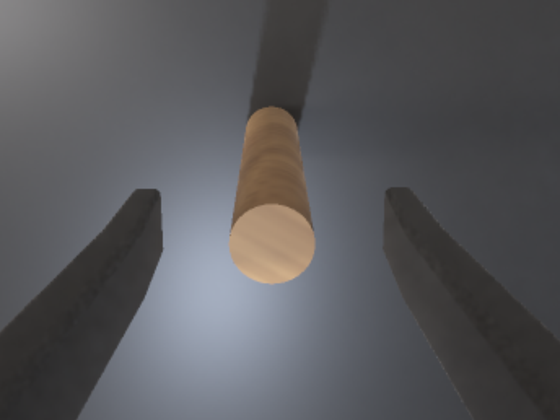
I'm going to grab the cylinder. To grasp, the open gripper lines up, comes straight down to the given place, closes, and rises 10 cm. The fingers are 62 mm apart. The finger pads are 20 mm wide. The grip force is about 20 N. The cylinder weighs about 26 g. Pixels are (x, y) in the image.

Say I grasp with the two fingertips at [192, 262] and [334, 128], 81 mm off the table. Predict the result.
It's held firmly, and lifts cleanly.
